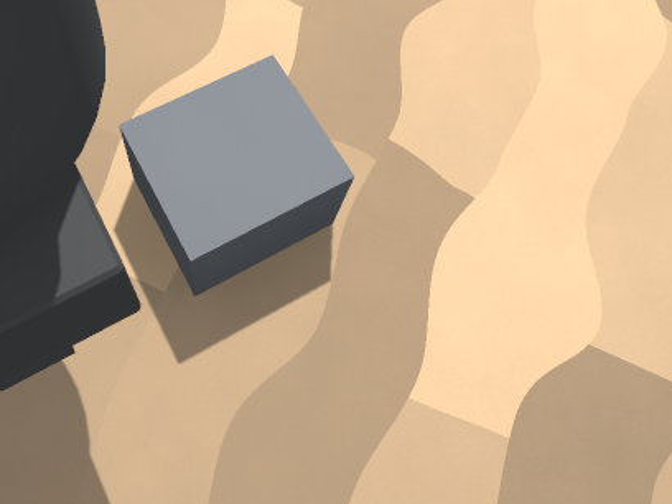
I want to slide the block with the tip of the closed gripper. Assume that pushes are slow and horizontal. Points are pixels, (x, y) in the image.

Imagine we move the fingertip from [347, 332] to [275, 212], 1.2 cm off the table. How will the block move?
It slides, and turns counterclockwise by about 5° (seen from above).

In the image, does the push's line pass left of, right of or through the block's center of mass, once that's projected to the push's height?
Right of it

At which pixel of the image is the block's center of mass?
[233, 177]

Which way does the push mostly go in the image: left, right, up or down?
up
